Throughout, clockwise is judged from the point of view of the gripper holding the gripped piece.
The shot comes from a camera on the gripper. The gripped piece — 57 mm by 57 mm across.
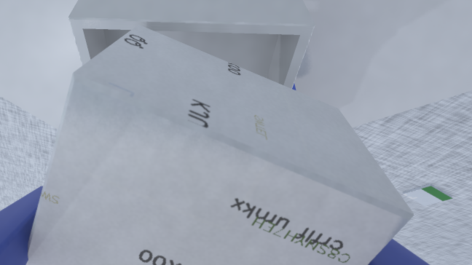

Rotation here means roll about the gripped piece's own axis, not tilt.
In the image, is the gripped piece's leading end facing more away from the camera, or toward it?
away
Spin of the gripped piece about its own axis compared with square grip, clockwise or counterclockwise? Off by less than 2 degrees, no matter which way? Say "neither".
clockwise
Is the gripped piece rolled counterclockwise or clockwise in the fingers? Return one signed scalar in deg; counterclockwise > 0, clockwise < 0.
-20
